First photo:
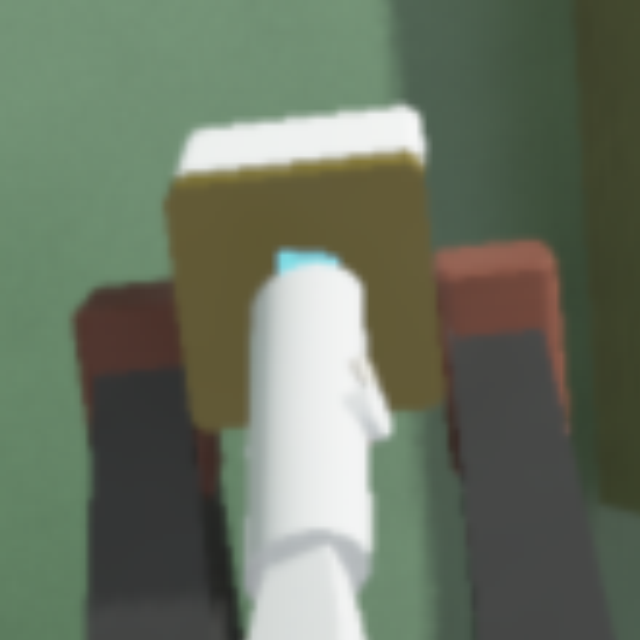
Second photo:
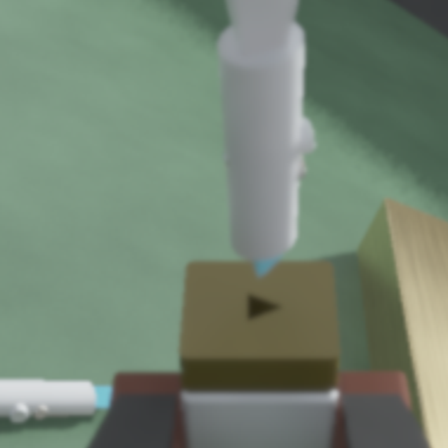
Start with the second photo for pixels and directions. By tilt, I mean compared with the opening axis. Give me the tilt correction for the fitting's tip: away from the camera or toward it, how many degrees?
Toward the camera, 18°
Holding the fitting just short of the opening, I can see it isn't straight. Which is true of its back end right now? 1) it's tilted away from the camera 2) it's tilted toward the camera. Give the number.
2
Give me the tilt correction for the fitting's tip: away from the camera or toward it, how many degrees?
Toward the camera, 18°
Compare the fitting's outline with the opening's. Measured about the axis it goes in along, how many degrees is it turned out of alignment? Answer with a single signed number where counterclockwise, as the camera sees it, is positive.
+18 degrees
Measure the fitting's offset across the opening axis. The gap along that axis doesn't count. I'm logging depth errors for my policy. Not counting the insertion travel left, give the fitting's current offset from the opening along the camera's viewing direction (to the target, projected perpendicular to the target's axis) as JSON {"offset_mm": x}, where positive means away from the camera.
{"offset_mm": 3.0}
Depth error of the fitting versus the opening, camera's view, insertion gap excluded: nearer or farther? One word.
farther
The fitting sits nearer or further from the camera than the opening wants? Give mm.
Further, 3.0 mm.
